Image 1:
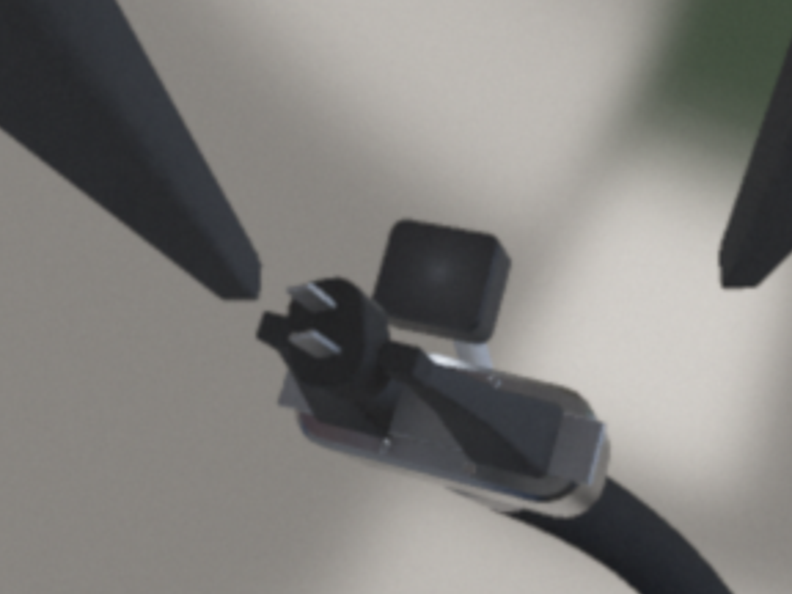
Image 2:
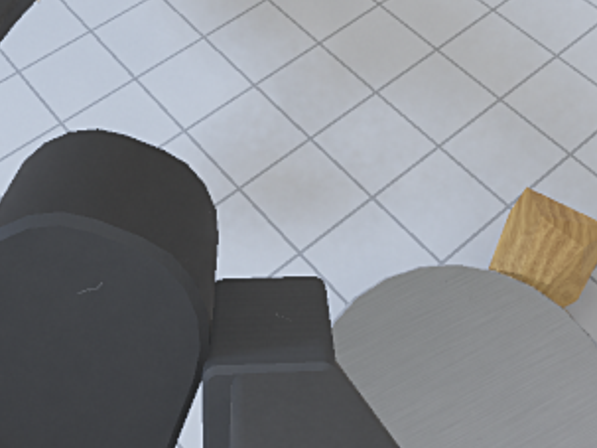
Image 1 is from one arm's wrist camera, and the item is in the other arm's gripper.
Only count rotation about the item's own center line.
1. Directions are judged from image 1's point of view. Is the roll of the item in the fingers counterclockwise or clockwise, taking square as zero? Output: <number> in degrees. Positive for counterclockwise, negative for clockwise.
22.9
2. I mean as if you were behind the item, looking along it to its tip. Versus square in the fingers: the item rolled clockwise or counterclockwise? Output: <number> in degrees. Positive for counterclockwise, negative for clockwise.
-22.9
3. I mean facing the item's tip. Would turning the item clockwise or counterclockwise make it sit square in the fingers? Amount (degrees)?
22.9° clockwise
